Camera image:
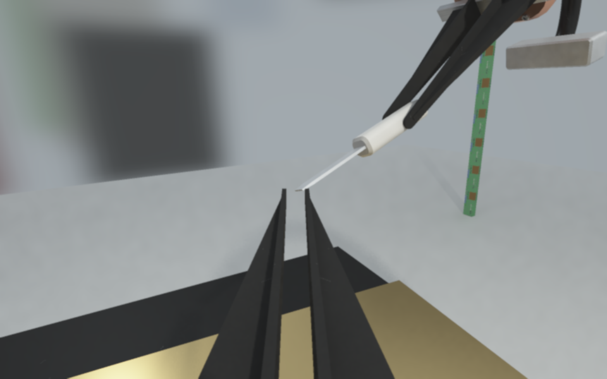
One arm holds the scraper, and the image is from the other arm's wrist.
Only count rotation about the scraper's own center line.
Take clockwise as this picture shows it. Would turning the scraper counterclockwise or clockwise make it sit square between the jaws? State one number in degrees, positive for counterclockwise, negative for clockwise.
-17
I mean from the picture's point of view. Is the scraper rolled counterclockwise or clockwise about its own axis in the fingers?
Counterclockwise
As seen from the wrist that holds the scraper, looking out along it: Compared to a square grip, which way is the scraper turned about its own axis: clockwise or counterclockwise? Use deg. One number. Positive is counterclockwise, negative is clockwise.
-17
